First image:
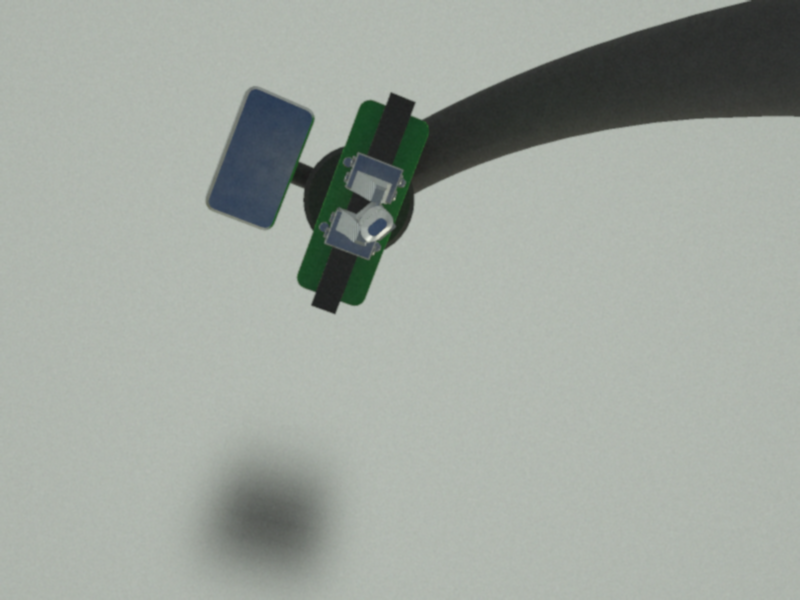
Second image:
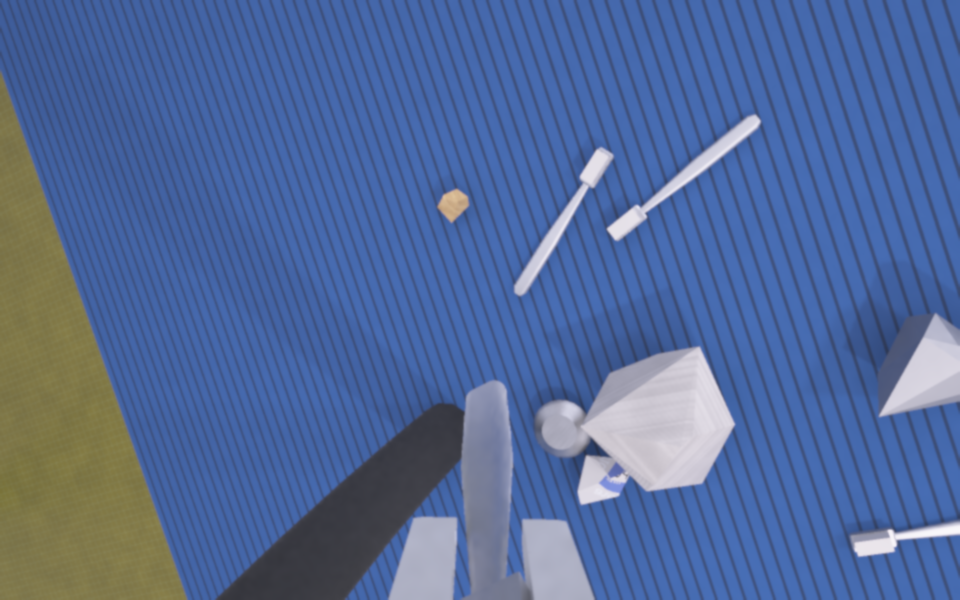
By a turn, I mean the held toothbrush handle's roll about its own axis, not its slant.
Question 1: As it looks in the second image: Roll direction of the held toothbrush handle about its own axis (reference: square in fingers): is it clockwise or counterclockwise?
Counterclockwise
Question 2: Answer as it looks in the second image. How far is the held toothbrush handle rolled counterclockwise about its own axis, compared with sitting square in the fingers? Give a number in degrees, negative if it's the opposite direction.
29.1
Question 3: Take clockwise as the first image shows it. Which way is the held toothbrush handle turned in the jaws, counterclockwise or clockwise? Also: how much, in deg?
29.1° clockwise
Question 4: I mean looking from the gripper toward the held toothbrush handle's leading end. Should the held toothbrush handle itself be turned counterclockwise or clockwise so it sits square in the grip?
Clockwise
